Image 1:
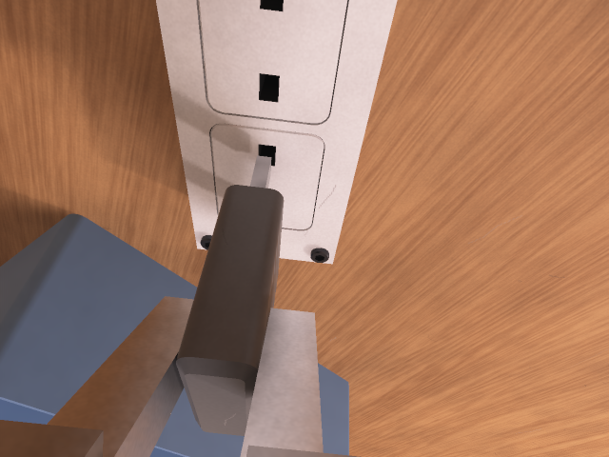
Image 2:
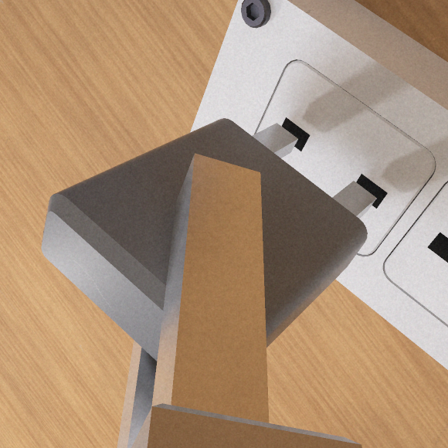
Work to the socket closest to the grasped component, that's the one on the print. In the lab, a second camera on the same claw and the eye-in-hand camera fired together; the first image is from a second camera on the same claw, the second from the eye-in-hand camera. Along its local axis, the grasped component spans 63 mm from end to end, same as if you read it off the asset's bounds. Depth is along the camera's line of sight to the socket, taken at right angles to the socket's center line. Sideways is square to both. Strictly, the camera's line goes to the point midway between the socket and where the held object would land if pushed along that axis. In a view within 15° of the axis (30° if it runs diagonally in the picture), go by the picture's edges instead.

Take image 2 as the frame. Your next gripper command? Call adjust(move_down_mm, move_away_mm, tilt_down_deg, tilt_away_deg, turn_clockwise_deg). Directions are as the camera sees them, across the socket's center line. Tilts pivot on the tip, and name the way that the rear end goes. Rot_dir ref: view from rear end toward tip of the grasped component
adjust(0.4, 0.1, 0, 0, 0)
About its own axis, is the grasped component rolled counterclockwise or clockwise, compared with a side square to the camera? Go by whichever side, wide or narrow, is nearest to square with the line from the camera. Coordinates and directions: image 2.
Counterclockwise
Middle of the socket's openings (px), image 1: [266, 183]
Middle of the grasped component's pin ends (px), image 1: [263, 192]
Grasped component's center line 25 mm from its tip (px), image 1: [250, 257]
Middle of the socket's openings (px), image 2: [330, 162]
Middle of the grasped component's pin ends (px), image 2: [322, 165]
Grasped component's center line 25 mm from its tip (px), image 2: [262, 207]
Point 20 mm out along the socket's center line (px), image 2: [285, 193]
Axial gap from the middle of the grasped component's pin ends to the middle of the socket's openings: 3.5 mm
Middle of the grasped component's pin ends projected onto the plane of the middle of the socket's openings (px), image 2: [329, 160]
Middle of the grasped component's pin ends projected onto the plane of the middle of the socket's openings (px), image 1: [265, 184]
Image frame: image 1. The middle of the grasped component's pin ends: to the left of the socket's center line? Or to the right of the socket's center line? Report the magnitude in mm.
0.2 mm left
